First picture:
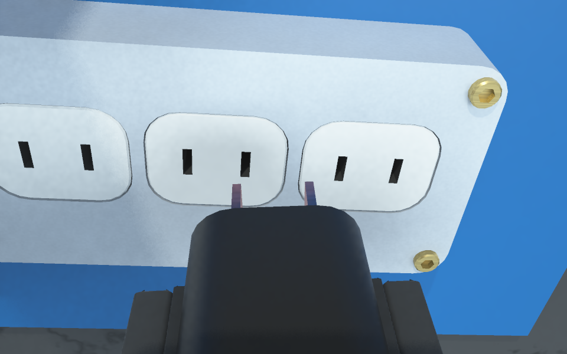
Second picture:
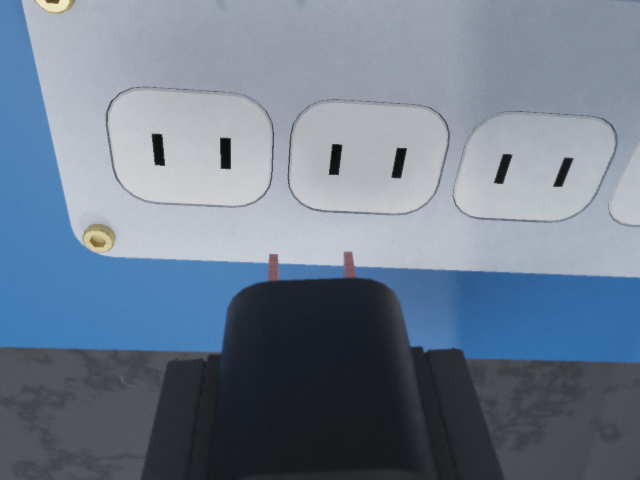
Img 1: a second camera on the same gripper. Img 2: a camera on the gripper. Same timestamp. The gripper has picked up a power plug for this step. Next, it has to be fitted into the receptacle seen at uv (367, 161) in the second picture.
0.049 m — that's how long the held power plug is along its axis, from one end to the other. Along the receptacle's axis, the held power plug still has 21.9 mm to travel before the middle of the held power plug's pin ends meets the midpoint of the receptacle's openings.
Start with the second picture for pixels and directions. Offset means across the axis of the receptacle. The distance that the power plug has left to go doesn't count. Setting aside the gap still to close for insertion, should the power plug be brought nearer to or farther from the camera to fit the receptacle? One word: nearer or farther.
nearer
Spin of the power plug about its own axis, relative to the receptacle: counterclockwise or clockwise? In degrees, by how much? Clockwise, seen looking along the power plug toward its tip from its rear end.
Counterclockwise, 6°
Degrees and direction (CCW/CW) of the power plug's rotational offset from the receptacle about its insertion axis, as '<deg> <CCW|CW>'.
6 CCW
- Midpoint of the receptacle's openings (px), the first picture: (216, 163)
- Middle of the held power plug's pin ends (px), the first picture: (273, 195)
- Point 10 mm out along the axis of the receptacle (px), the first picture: (214, 191)
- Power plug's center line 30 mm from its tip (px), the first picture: (280, 334)
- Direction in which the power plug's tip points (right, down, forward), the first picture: [-0.05, -0.60, 0.80]
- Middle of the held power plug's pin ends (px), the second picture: (311, 265)
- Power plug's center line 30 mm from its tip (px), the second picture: (318, 410)
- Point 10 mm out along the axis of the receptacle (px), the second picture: (373, 188)
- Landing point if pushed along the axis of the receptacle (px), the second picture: (307, 197)
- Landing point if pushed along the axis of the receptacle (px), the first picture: (270, 130)
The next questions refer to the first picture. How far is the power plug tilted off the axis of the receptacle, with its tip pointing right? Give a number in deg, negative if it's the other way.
0
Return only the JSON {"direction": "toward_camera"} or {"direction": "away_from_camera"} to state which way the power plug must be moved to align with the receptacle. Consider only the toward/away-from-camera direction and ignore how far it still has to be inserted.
{"direction": "away_from_camera"}
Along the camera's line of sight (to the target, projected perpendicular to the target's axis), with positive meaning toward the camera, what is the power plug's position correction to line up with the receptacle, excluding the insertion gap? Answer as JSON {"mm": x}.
{"mm": -8.9}
